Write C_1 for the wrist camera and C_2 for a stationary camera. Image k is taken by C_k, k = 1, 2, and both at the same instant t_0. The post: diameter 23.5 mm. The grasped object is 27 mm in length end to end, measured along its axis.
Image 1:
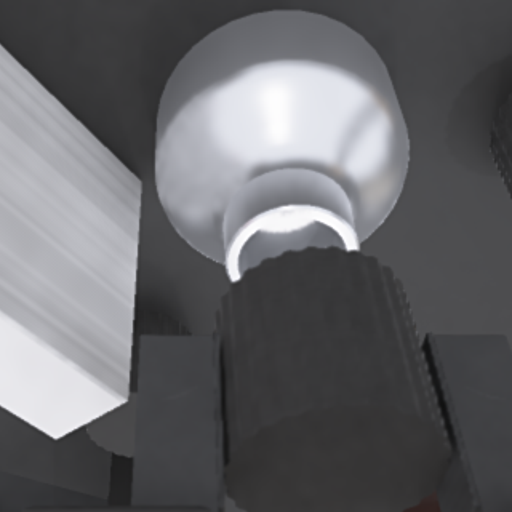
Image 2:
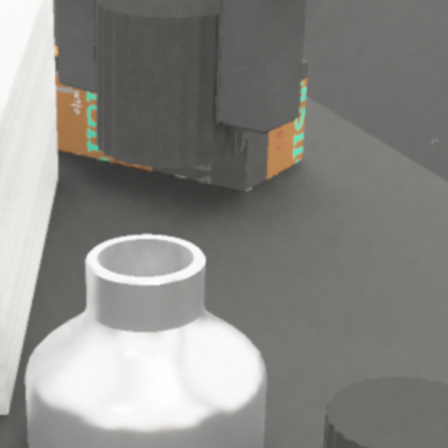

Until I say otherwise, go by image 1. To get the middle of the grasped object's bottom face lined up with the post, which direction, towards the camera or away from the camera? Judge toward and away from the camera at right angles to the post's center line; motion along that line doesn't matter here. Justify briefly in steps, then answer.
Image 1: leading end at (309, 320), post at (292, 261)
Image 2: leading end at (170, 142), post at (145, 257)
Let g be the gap along the axis, d the offset away from image 1's camera, and s the offset to the right in image 1
s ≈ 1.5 mm
In image 1 it looks 9.1 mm out along the axis: 0.67 g + 0.74 d - 0.01 s = 9.1
In image 2 it looks 22.0 mm out along the axis: 0.92 g - 0.35 d - 0.19 s = 22.0
Solving: g = 21.5 mm, d = -7.2 mm
So: away
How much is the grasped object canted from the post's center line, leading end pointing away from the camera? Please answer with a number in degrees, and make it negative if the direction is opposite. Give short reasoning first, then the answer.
If it were straight, the grasped object would be seen about 46° from end-on
It's seen about 46° from end-on
Its back end leans 46 - 46 = 0°
So: 0
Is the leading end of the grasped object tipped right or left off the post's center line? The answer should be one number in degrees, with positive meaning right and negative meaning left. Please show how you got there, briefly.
Leading end at (309, 320)
20 mm back along its center line: (327, 427)
If it were straight, that would be at (325, 428)
The difference has a component of 2.3 px right
At about 7.61 px/mm, that's 2.3 / 7.61 = 0.3 mm
Its back end leans asin(0.3 / 20) = 1° that way, so its leading end points left
So: -1
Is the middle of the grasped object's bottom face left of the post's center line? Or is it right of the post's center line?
right
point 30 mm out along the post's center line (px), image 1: (309, 394)
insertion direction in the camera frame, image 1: [0.00, -0.77, 0.64]
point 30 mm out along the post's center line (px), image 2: (145, 109)
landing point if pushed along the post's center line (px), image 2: (169, 245)
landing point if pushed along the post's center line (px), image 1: (296, 228)
